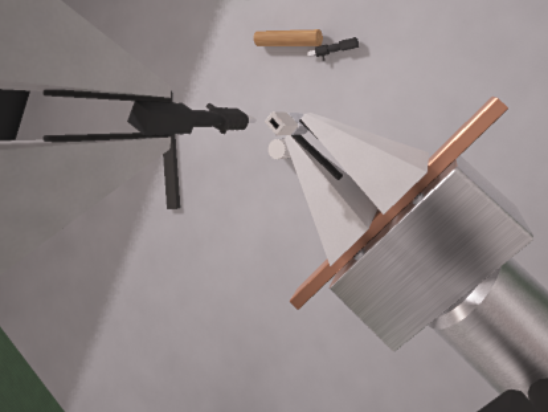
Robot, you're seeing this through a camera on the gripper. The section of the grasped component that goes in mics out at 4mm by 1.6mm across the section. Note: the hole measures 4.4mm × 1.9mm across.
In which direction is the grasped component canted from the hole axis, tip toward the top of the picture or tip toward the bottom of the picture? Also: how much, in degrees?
Up, 0.1°

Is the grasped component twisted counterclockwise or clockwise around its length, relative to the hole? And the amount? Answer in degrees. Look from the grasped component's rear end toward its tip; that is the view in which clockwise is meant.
Unclear from this view: somewhere between 4.0° counterclockwise and 41.0° counterclockwise. A closer look or another angle would help.

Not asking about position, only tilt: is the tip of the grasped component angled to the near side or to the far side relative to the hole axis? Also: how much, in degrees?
Far side, 0.4°

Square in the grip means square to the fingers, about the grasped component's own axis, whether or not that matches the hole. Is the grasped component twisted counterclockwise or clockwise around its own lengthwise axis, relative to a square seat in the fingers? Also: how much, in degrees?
Hard to tell from this view: probably between 37.0° clockwise and 0.0°. A closer look or another angle would help.

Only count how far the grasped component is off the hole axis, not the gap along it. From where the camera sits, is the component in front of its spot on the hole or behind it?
behind

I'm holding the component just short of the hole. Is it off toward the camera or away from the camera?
It's off away from the camera.
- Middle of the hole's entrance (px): x=274, y=123
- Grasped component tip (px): x=254, y=119
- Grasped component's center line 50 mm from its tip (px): x=139, y=117
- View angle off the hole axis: 34.2°
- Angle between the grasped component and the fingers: 0.0°
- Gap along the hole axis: 2.2 mm
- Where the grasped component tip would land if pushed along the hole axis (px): x=257, y=119
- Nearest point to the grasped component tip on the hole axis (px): x=271, y=123
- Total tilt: 0.4°
